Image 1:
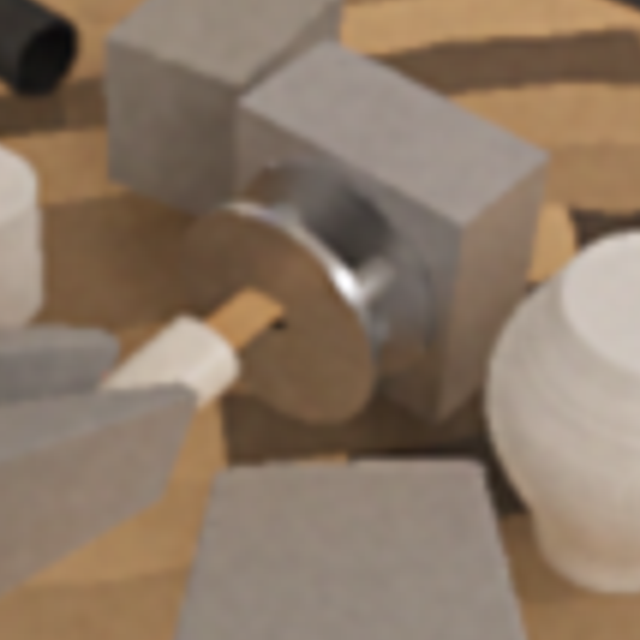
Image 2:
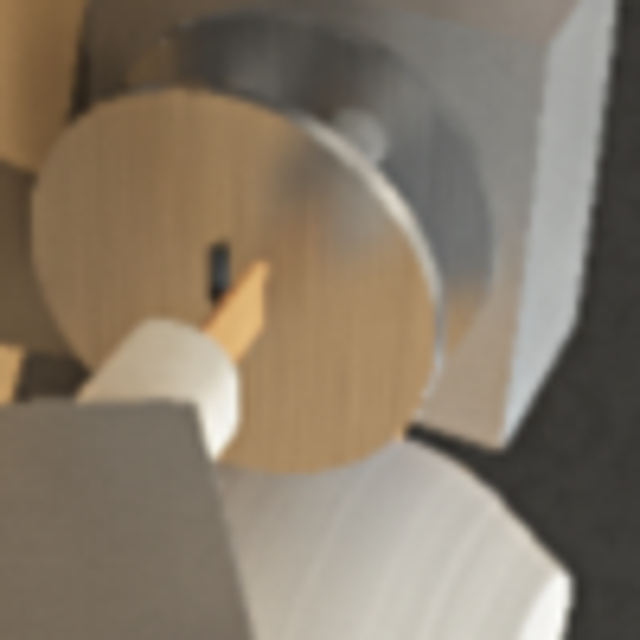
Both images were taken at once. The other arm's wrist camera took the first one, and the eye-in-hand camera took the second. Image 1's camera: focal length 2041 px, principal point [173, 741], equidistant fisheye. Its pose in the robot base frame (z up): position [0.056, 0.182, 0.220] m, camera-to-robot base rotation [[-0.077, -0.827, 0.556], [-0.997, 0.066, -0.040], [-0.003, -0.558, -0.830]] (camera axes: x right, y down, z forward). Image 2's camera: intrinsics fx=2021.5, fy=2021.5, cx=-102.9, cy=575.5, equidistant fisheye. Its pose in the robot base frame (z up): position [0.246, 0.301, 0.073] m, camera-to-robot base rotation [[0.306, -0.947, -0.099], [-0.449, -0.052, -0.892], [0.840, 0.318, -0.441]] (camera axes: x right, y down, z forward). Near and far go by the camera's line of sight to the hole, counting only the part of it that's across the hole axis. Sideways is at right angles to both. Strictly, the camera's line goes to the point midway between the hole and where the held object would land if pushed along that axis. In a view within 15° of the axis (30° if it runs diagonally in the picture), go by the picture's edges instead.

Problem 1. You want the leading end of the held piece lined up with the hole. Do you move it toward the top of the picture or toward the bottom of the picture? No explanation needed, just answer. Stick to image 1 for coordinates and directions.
Down
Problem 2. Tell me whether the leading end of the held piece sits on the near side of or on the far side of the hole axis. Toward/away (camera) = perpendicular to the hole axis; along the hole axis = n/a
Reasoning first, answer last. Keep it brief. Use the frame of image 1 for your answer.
Image 1: tip at [266, 301], hole at [266, 317]
Image 2: tip at [256, 289], hole at [218, 275]
Let g be the gap along the axis, d the offset away from image 1's camera, and s the offset downward in image 1
s ≈ -1.7 mm
In image 1 it looks -1.5 mm out along the axis: 0.83 g + 0.56 d = -1.5
In image 2 it looks 3.0 mm across the axis (right is positive): -1.0 d - 0.04 s = 3.0
Solving: g = 0.2 mm, d = -2.9 mm
Answer: Near side
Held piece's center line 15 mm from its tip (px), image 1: [195, 358]
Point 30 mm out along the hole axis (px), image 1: [121, 434]
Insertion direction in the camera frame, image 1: [0.66, -0.62, 0.42]
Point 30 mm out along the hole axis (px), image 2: [26, 507]
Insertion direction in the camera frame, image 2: [0.54, -0.62, 0.57]
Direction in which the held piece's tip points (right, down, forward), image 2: [0.54, -0.62, 0.57]
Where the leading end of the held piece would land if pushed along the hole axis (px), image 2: [257, 288]
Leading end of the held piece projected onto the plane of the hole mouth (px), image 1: [267, 300]
